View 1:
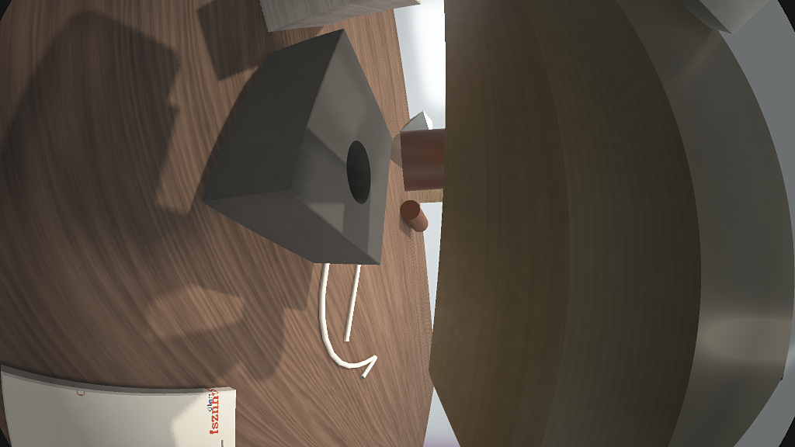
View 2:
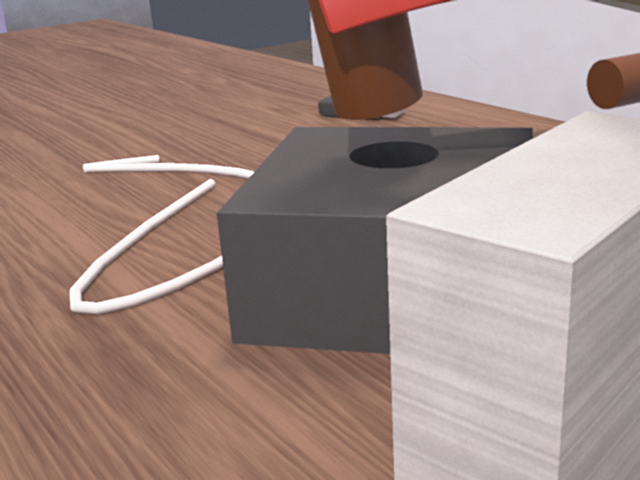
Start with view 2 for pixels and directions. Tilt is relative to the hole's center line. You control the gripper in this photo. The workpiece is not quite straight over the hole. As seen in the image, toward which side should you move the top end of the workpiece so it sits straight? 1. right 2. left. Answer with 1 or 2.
1
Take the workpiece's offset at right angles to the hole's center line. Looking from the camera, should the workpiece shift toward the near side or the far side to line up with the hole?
Far side
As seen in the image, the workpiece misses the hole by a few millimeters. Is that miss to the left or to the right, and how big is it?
To the left, 4.5 mm
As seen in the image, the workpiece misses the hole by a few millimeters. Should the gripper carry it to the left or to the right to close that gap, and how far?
To the right, 4.5 mm
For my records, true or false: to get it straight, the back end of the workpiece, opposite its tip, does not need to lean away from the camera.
False
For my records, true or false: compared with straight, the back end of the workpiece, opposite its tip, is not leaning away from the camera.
True
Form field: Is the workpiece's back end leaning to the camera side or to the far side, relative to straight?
The back end leans 4° to the camera side.
